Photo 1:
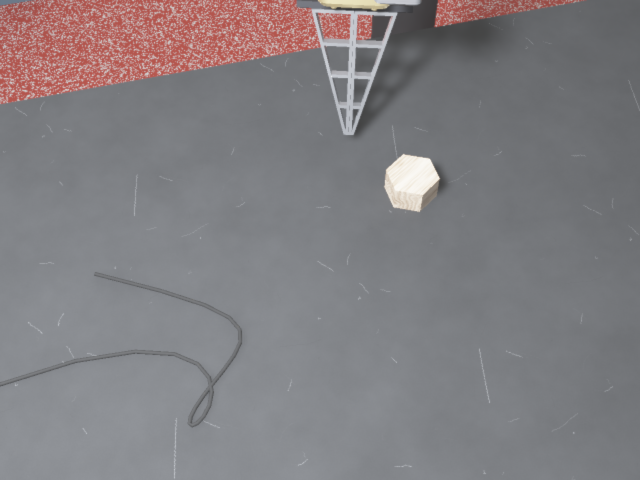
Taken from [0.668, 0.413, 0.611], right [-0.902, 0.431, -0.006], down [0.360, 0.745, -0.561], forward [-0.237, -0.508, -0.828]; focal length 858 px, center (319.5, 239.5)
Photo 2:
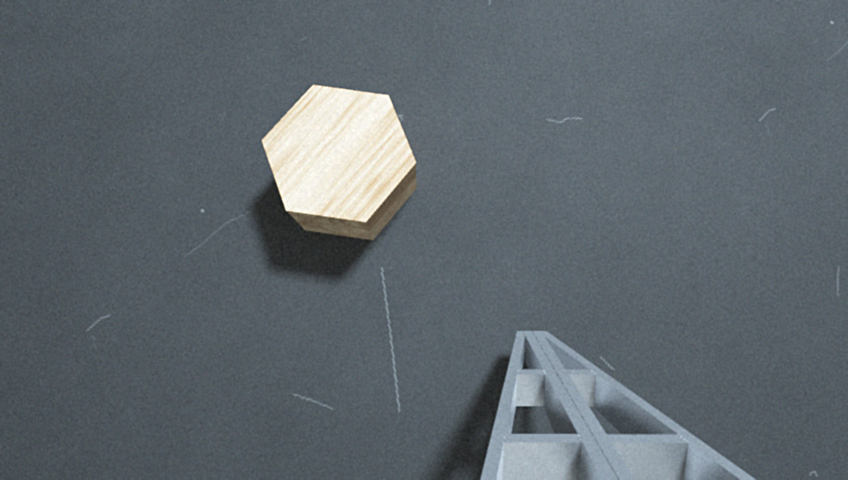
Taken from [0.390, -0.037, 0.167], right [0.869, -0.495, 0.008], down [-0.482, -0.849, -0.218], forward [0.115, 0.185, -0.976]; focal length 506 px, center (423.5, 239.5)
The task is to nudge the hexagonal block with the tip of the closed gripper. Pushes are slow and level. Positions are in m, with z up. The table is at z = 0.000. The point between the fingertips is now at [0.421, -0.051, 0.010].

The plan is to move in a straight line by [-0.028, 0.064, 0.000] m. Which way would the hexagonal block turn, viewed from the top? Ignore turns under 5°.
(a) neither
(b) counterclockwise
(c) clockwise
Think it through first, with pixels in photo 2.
The push goes from [531, 342] to [353, 209].
In photo 2, it goes mostly left.
The center of mass is at [344, 166].
The push's line passes below the center of mass.
Pushing left, below the center of mass, turns it clockwise.
Answer: c
